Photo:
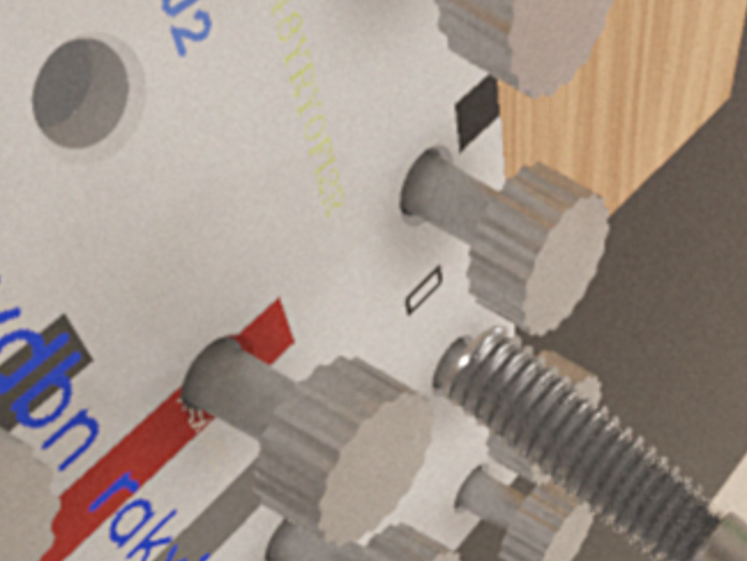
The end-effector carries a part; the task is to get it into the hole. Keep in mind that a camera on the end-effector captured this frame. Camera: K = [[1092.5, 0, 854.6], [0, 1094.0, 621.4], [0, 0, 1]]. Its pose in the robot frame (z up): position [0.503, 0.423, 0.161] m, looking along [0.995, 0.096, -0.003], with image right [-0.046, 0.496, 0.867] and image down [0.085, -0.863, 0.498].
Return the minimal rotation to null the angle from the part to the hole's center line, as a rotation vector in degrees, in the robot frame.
[-8, -8, 0]
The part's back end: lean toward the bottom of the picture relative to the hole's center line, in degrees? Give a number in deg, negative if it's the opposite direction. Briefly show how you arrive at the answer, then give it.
Tip at [472, 360]
30 mm back along its center line: [702, 544]
If it were straight, that would be at [725, 505]
The difference has a component of 46.2 px toward the bottom of the picture
At about 9.55 px/mm, that's 46.2 / 9.55 = 4.8 mm
Its back end leans asin(4.8 / 30) = 9° that way, so its tip points toward the top of the picture
Answer: 9
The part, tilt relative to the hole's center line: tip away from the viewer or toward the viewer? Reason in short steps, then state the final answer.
If it were straight, the part would be seen about 67° from end-on
It's seen about 74° from end-on
Its back end leans 74 - 67 = 7° away from the viewer, so its tip points toward the viewer
Answer: toward
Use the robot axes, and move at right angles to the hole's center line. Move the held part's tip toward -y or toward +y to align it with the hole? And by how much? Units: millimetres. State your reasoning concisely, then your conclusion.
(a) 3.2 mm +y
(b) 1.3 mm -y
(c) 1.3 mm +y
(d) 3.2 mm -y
Move toward the bottom of the picture ≈ -3.7 mm, along [0.14, -0.99, 0.00]
Move away from the viewer ≈ -3.2 mm, along [0.99, 0.14, 0.00]
y: -3.7 × -0.99 + -3.2 × 0.14 = 3.2 mm
Answer: a
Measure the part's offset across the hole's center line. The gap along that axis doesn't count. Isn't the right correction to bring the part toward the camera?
Yes
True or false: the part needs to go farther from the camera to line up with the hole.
False
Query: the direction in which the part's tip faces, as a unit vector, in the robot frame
[-0.14, 0.14, -0.98]
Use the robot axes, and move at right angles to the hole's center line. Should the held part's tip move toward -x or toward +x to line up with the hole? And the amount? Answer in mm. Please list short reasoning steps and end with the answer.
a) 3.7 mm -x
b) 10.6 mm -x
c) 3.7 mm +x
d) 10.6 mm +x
Move toward the bottom of the picture ≈ -3.7 mm, along [0.14, -0.99, 0.00]
Move away from the viewer ≈ -3.2 mm, along [0.99, 0.14, 0.00]
x: -3.7 × 0.14 + -3.2 × 0.99 = -3.7 mm
Answer: a
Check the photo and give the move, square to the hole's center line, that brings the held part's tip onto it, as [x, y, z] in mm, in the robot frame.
[-3.7, 3.2, 0.0]
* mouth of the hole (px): [91, 100]
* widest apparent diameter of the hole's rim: 113 px
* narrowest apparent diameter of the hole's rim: 94 px
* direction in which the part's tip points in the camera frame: [-0.77, -0.62, -0.13]
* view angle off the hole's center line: 50°
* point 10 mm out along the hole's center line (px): [178, 150]
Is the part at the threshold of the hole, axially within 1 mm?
no
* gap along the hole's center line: 44.6 mm
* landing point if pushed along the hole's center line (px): [97, 145]
